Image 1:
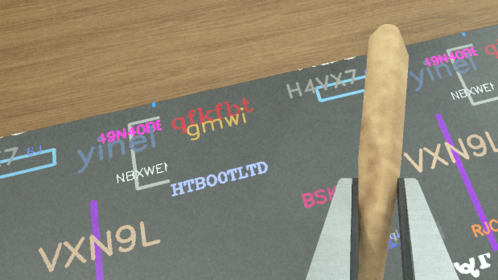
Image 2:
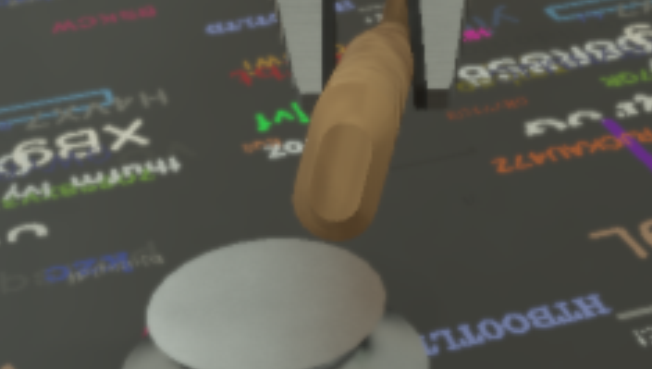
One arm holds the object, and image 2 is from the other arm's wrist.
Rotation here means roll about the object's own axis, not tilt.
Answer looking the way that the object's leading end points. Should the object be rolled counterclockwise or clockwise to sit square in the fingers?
Clockwise
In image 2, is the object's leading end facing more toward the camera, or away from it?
Toward
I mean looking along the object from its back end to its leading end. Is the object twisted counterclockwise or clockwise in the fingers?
Counterclockwise
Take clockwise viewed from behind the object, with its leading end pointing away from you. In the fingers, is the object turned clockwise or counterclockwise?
Counterclockwise
